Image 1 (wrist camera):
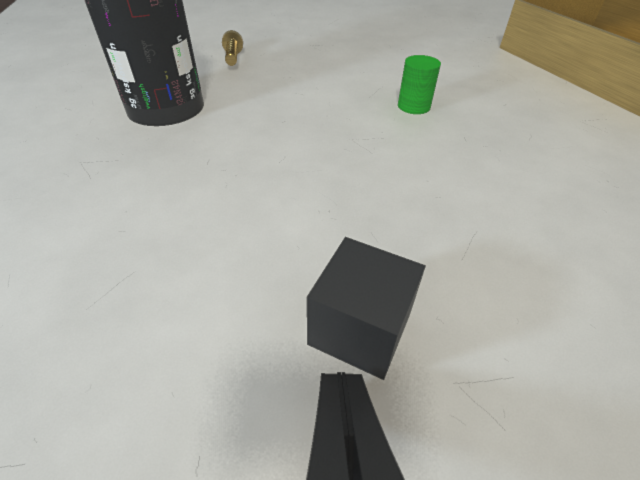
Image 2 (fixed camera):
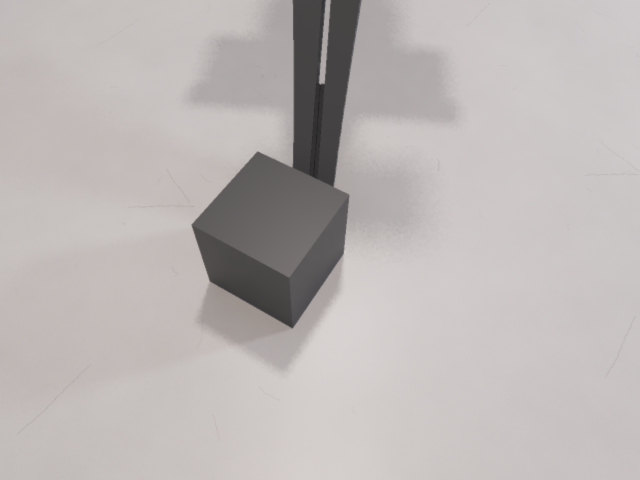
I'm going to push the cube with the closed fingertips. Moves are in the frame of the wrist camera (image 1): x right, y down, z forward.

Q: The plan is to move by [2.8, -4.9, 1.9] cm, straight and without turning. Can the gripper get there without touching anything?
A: No.
